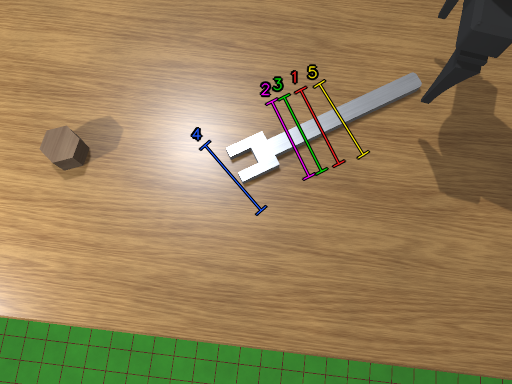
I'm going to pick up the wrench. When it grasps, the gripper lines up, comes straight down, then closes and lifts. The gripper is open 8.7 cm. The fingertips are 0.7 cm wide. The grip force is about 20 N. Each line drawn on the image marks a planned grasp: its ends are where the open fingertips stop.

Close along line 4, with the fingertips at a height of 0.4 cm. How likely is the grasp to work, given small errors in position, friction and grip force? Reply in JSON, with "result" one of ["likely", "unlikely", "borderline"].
{"result": "unlikely"}
